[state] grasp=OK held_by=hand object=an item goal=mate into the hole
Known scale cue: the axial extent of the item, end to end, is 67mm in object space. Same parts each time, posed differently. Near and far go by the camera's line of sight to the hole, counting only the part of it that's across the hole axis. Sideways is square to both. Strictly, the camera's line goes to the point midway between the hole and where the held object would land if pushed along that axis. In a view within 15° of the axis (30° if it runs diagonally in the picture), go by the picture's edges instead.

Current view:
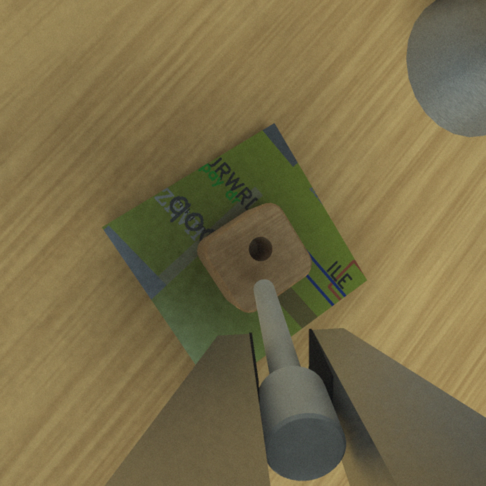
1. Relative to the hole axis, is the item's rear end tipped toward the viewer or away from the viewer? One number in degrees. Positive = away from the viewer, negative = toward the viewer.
-7
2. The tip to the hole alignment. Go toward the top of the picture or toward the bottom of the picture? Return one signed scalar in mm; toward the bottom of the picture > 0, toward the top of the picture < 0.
-13.0
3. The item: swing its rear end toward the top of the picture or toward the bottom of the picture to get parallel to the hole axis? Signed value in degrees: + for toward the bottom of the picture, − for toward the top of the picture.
-17
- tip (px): (263, 289)
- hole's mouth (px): (260, 249)

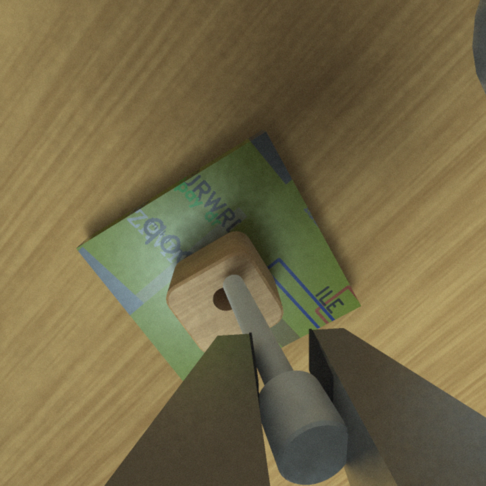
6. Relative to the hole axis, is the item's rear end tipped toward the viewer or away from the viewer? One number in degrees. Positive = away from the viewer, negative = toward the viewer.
0
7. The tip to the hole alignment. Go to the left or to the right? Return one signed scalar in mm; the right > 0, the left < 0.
-2.6
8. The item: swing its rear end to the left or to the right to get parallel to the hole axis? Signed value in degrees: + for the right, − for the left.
-10
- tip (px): (233, 284)
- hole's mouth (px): (225, 299)

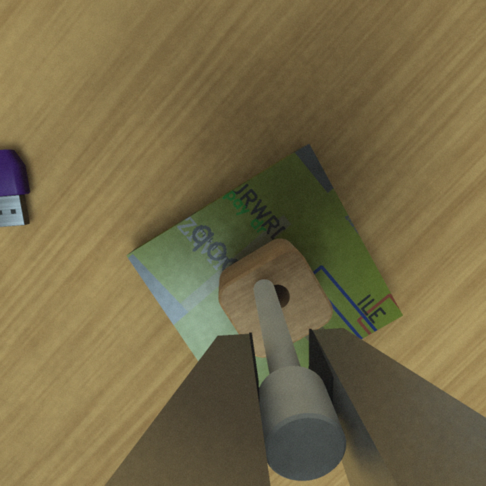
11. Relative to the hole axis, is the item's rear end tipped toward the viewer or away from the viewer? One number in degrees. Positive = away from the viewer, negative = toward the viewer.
5
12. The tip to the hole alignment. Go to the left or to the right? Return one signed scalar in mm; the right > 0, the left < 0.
3.1
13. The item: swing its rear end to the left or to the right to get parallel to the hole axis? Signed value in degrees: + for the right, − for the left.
2
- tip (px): (263, 289)
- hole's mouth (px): (277, 297)

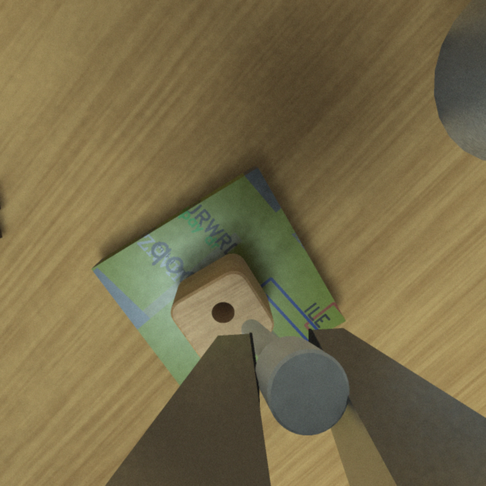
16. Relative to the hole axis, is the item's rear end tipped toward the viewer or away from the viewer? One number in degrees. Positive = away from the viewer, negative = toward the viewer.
-19
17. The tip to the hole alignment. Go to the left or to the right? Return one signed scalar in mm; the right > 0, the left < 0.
-9.5
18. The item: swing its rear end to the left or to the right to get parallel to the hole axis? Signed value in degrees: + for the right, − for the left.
-5
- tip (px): (251, 329)
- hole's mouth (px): (223, 312)
